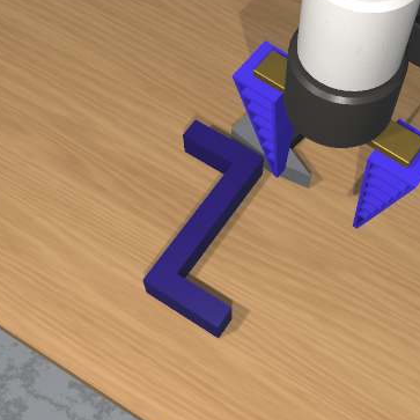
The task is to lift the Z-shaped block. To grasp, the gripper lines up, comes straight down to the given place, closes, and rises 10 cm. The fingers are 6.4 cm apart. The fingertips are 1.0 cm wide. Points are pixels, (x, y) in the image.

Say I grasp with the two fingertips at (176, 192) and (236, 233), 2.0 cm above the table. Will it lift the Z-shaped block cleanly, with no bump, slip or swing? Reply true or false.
true
